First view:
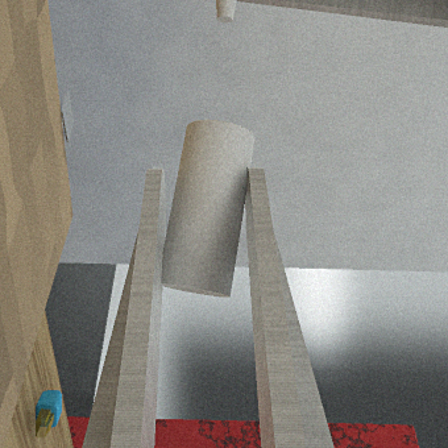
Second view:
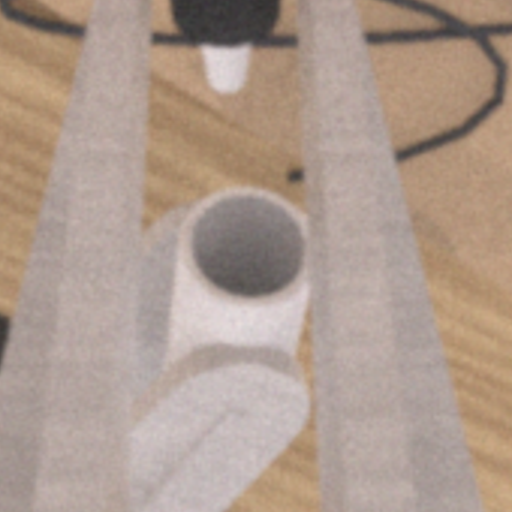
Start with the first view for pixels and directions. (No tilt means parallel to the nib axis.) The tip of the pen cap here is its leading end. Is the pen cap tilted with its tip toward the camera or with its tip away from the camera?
It's tilted 5° with its tip away from the camera.
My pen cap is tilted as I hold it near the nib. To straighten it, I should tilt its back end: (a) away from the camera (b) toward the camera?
a
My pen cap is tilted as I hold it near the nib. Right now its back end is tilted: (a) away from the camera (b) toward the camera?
b
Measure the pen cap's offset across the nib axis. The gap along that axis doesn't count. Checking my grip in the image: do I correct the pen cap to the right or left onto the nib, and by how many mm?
Left, 1 mm
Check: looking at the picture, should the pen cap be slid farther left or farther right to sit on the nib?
Farther left
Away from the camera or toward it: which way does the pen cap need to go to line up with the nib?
toward
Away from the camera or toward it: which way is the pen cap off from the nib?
away
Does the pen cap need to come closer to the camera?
Yes.
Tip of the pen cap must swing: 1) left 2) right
1
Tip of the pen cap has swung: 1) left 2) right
2
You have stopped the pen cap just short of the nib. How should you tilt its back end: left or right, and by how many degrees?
Right, 6°
